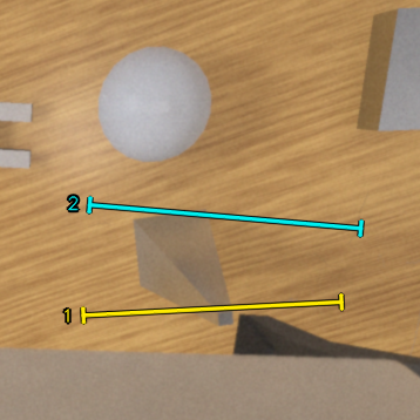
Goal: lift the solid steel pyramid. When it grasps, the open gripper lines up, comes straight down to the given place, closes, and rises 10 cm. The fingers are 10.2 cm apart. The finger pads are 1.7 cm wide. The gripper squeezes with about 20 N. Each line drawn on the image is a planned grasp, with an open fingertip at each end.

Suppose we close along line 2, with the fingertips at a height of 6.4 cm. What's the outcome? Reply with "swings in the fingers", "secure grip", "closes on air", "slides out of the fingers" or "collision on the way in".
closes on air
